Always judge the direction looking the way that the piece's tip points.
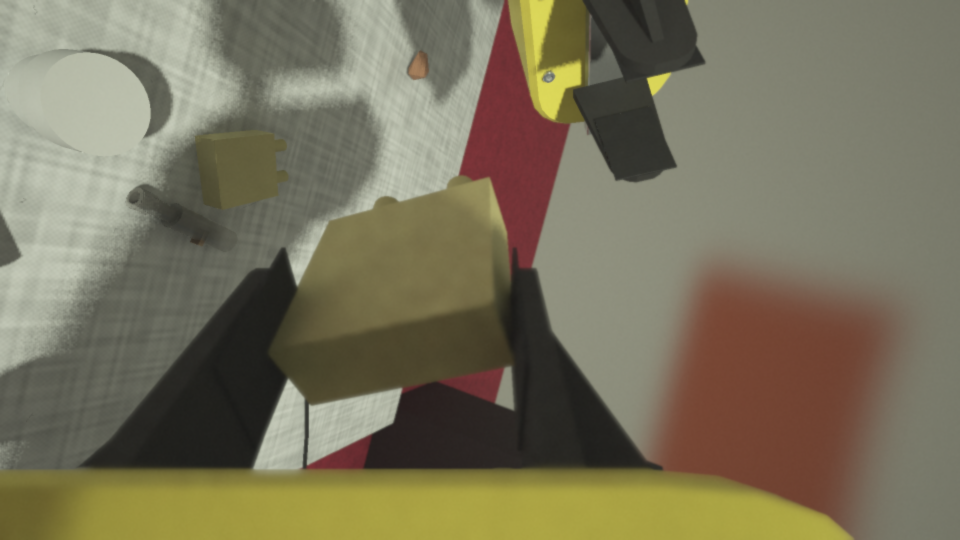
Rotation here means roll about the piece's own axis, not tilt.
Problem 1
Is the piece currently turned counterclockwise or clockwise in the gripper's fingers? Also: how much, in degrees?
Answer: 17° counterclockwise
